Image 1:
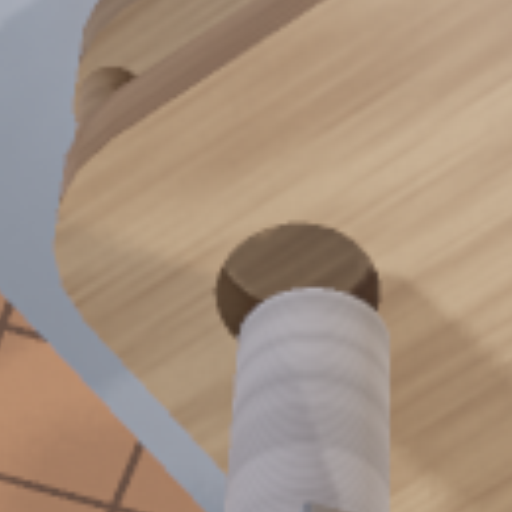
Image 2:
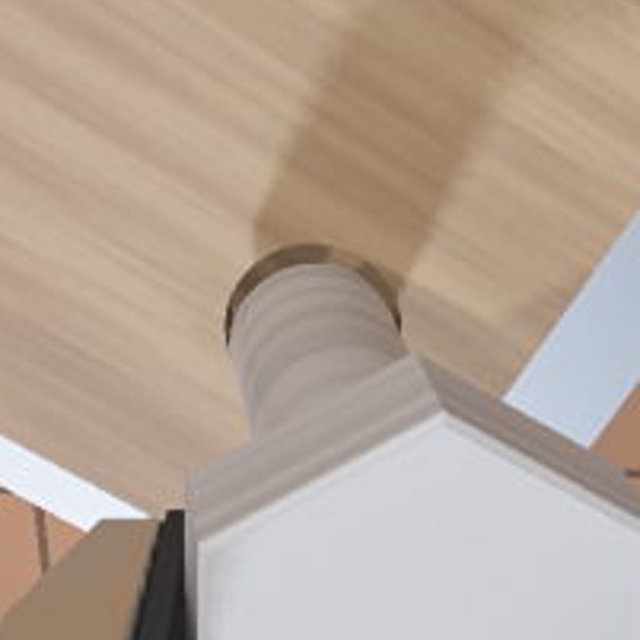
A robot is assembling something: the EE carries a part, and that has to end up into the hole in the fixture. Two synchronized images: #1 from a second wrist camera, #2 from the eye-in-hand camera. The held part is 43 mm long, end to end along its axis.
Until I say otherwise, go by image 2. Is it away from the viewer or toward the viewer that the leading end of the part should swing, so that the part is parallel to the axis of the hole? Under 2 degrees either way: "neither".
neither
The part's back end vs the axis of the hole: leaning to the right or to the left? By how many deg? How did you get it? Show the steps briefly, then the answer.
Leading end at [312, 343]
30 mm back along its center line: [385, 543]
If it were straight, that would be at [306, 548]
The difference has a component of 79.0 px to the right
At about 18.74 px/mm, that's 79.0 / 18.74 = 4.2 mm
Its back end leans asin(4.2 / 30) = 8° that way, so its leading end points to the left
Answer: Right, 8 degrees
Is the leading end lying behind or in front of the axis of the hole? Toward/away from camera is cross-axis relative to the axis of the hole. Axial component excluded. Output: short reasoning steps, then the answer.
Image 2: leading end at [312, 343], hole at [313, 328]
Image 1: leading end at [314, 346], hole at [297, 293]
Let g be the gap along the axis, d the offset away from image 2's camera, and s the offset to the right in image 2
s ≈ 0.0 mm
In image 2 it looks 1.0 mm out along the axis: 0.35 g + 0.94 d = 1.0
In image 1 it looks 3.8 mm out along the axis: 0.56 g - 0.35 d + 0.75 s = 3.8
Solving: g = 6.0 mm, d = -1.2 mm
Answer: In front
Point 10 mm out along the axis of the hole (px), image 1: [299, 374]
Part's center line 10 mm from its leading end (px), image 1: [310, 447]
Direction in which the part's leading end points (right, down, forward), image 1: [0.00, -0.51, 0.86]
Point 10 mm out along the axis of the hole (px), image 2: [311, 383]
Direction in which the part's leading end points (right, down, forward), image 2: [-0.19, -0.47, 0.86]
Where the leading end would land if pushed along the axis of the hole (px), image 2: [313, 312]
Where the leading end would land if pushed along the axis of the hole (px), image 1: [312, 298]
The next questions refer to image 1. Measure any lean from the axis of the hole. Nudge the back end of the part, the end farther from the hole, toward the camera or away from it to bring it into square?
Toward the camera
